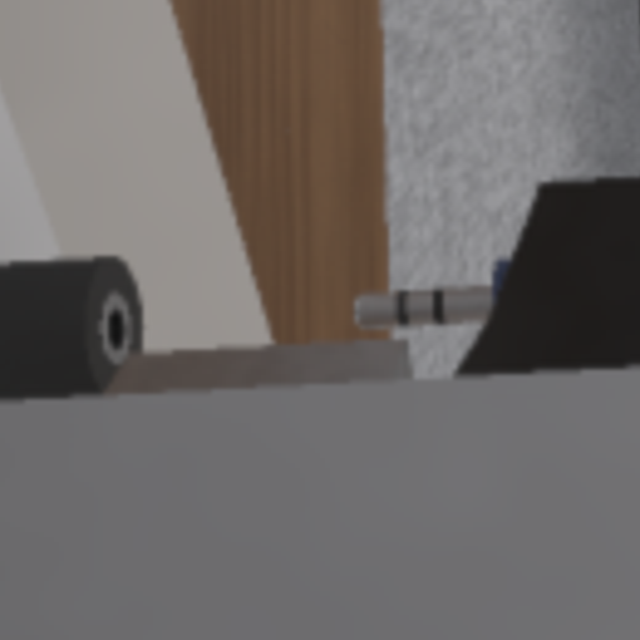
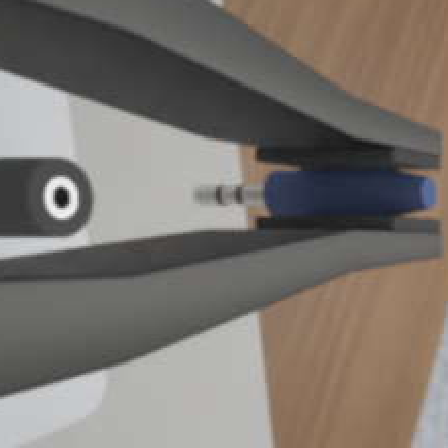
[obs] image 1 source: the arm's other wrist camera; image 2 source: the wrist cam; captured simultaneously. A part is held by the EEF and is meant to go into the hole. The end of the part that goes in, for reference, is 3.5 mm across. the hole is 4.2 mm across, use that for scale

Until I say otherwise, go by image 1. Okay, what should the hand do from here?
It's lined up and straight, so guide it straight in.
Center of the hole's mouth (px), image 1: [115, 329]
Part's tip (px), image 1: [357, 312]
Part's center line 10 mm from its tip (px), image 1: [460, 305]
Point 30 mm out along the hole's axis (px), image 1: [422, 311]
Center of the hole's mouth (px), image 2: [61, 197]
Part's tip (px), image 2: [197, 195]
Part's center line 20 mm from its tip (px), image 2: [312, 194]
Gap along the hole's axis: 23.7 mm
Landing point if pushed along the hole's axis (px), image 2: [61, 196]
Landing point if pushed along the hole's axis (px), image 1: [115, 326]
